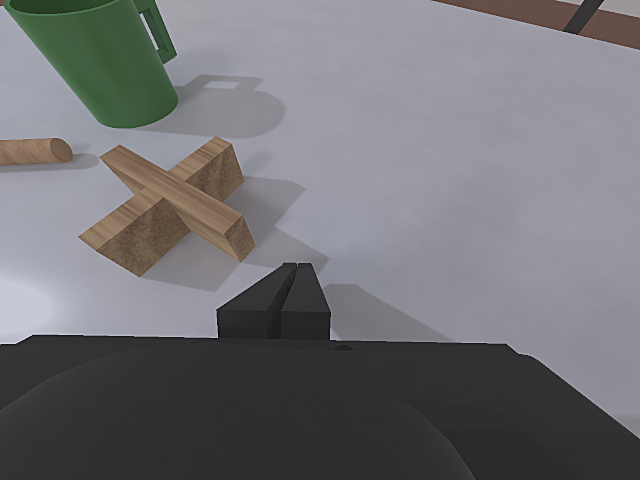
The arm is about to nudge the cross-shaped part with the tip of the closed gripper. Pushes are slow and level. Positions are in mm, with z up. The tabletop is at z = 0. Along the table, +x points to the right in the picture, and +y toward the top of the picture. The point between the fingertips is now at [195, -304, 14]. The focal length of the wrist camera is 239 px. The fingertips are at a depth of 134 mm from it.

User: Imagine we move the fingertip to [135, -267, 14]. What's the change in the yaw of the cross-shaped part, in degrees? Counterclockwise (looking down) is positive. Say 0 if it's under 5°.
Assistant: 0

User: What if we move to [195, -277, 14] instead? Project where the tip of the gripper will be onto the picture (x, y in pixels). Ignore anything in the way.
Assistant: [299, 235]
